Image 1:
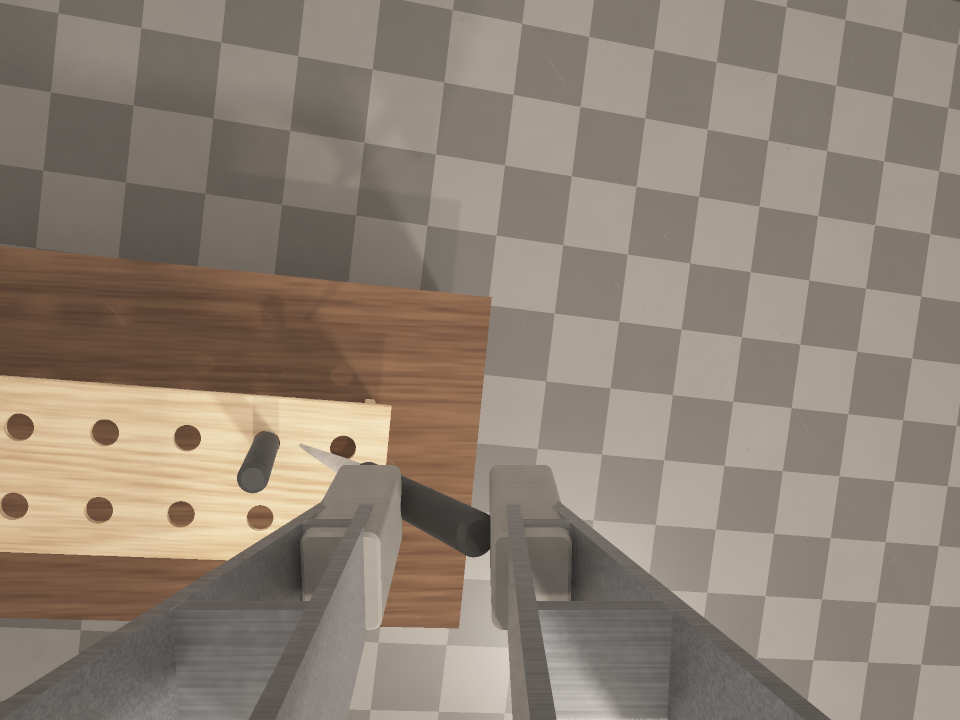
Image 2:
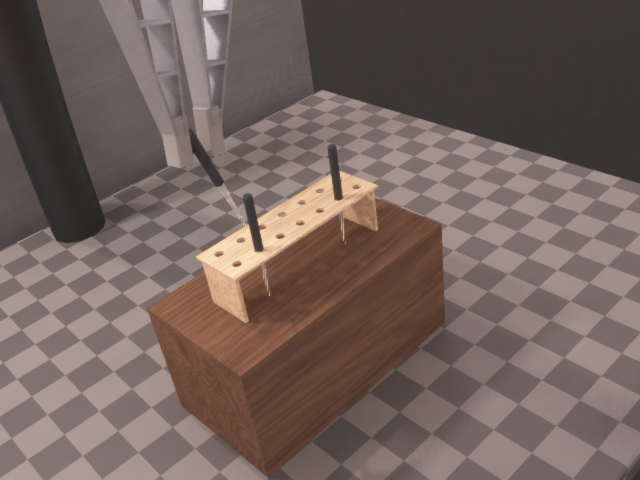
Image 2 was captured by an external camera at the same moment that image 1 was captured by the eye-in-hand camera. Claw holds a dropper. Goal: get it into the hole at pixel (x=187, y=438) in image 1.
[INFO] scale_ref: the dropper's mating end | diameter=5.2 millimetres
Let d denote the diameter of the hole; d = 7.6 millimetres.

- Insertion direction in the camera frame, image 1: [-0.19, -0.07, 0.98]
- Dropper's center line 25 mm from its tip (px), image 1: [332, 461]
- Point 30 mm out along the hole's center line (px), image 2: [273, 203]
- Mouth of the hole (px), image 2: [280, 236]
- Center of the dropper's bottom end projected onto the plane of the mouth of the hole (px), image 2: [253, 258]
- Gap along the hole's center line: 29.0 mm

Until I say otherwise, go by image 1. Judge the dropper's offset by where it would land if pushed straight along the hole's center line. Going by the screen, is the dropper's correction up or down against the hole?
The correction is down on the screen.

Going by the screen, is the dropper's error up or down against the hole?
The error is up on the screen.
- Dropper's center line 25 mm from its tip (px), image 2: [232, 203]
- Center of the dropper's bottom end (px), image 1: [300, 445]
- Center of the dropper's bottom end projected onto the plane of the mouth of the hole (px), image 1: [303, 428]
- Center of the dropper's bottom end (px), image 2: [246, 226]

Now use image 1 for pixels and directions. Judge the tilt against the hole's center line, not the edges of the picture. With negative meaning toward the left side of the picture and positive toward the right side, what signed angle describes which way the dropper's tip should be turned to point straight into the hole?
+18°

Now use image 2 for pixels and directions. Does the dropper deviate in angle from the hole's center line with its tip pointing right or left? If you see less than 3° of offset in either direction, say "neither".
Right

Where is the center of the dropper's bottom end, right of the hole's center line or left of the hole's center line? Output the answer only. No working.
Left

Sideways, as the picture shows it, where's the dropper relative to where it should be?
Too far left
